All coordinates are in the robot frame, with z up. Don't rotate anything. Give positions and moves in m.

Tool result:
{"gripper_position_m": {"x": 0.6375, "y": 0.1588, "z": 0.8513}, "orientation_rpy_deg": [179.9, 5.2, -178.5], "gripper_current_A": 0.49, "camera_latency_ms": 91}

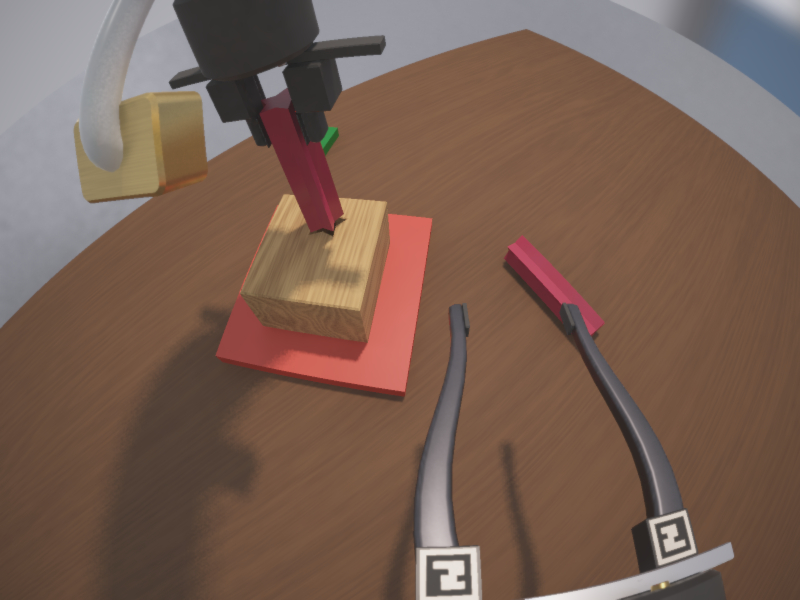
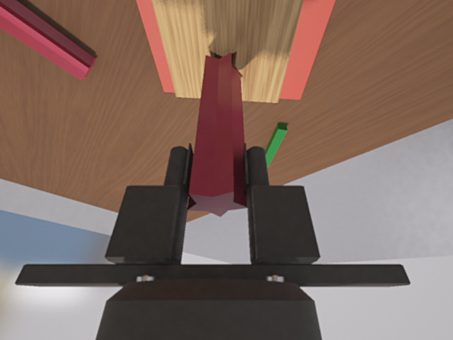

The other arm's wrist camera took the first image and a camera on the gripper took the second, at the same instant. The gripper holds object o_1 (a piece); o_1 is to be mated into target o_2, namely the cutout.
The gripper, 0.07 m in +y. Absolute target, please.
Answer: {"x": 0.6375, "y": 0.2288, "z": 0.8513}
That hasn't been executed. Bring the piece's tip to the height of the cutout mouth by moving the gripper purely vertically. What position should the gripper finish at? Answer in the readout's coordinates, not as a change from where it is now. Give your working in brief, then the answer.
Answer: Now at {"x": 0.6375, "y": 0.1588, "z": 0.8513}
Move by {"x": 0.0000, "y": 0.0000, "z": -0.0055}
x: 0.6375 + 0.0000 = 0.6375
y: 0.1588 + 0.0000 = 0.1588
z: 0.8513 - 0.0055 = 0.8458
Answer: {"x": 0.6375, "y": 0.1588, "z": 0.8458}
